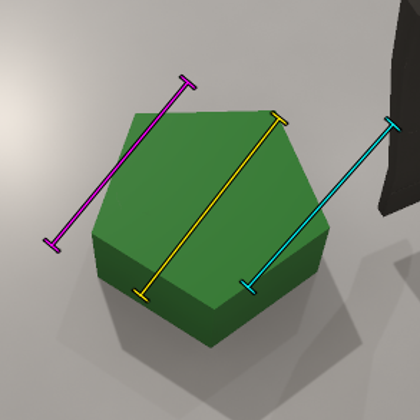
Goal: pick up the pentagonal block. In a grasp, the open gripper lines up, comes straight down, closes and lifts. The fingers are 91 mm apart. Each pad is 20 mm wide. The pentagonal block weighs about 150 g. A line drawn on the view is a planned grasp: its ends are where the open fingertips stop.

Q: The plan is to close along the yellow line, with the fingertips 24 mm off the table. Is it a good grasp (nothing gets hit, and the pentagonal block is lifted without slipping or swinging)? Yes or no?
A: Yes
